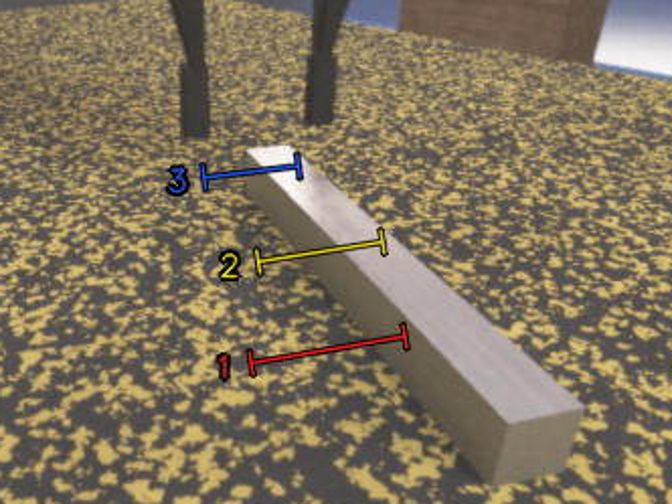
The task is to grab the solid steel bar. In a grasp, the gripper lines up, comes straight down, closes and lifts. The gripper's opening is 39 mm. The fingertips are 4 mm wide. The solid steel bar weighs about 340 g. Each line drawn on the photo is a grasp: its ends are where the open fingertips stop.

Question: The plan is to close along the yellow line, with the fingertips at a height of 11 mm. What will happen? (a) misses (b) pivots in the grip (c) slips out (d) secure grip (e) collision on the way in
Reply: d
